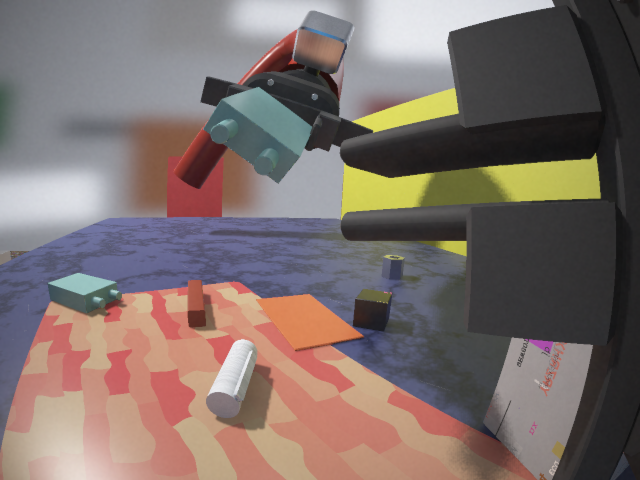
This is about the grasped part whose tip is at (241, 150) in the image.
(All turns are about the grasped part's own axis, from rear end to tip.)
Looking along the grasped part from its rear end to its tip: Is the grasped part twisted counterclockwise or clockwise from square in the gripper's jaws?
Counterclockwise
